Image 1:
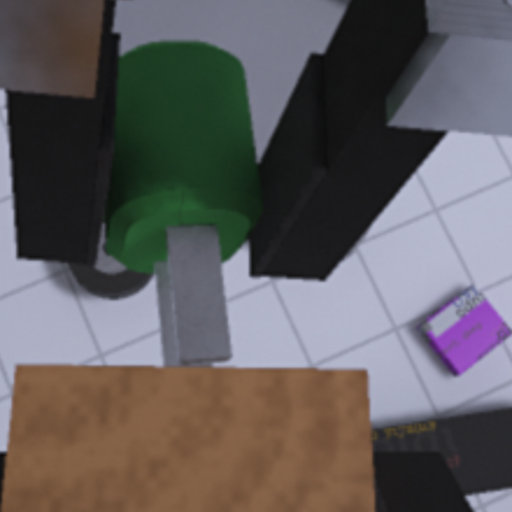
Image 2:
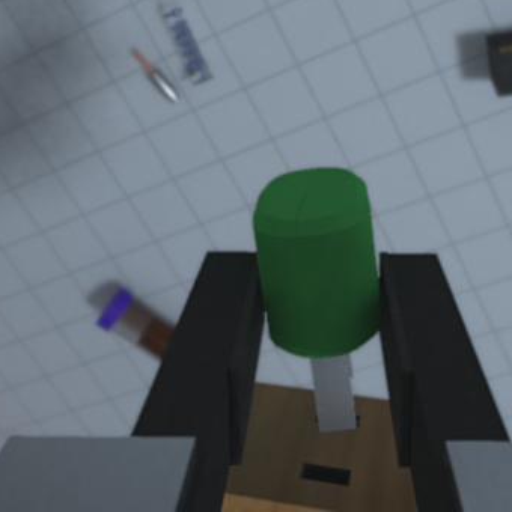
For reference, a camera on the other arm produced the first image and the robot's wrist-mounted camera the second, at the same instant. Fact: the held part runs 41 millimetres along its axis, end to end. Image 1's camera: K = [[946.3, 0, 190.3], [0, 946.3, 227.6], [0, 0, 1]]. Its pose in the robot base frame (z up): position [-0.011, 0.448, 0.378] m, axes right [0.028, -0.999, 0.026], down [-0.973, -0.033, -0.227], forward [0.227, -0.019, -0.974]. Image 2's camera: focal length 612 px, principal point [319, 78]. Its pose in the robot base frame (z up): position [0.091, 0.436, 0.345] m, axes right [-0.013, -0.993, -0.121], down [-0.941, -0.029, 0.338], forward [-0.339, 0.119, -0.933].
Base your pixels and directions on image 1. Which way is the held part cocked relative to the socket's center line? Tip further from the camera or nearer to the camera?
further
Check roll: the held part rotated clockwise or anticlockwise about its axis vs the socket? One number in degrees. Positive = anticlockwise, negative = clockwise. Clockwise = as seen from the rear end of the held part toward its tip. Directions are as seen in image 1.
10
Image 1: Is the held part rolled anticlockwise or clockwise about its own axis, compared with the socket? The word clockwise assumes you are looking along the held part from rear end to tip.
anticlockwise
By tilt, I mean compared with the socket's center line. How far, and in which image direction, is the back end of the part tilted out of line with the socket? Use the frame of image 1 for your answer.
7° to the left
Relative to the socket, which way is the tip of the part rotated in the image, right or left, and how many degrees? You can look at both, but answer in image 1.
Right, 7 degrees
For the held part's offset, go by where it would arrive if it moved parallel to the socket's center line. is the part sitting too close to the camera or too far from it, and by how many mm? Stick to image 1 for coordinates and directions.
too far from the camera, 6 mm
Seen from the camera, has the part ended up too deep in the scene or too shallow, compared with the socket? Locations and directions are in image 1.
Too deep
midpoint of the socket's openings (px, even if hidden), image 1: [195, 394]
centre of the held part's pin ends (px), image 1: [197, 375]
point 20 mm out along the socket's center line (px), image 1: [199, 235]
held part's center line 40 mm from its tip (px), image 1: [167, 92]
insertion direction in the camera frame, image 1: [-0.02, 0.92, -0.39]
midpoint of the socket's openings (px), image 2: [332, 445]
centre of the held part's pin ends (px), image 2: [337, 402]
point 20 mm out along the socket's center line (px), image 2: [333, 340]
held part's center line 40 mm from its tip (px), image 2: [310, 195]
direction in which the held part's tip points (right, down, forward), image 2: [0.12, 0.98, 0.19]
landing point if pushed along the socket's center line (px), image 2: [337, 420]
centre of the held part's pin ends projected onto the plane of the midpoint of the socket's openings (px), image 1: [196, 405]
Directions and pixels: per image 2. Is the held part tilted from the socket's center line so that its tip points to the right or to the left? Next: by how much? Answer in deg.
right, 7°
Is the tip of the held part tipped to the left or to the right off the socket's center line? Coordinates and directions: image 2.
right
